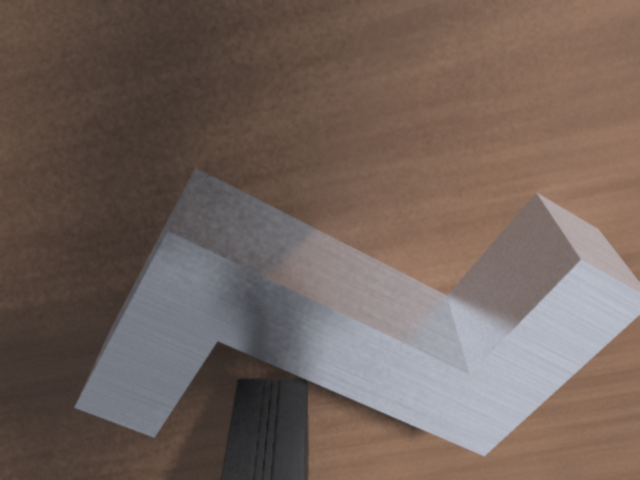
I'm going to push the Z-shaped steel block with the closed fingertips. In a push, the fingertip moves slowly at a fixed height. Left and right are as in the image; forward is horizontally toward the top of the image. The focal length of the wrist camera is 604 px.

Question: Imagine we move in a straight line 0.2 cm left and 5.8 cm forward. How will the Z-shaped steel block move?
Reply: It slides, and turns clockwise by about 40° (seen from above).

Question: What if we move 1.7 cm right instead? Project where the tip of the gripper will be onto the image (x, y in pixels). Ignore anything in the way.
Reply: (356, 418)

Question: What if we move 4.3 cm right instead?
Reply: (478, 419)
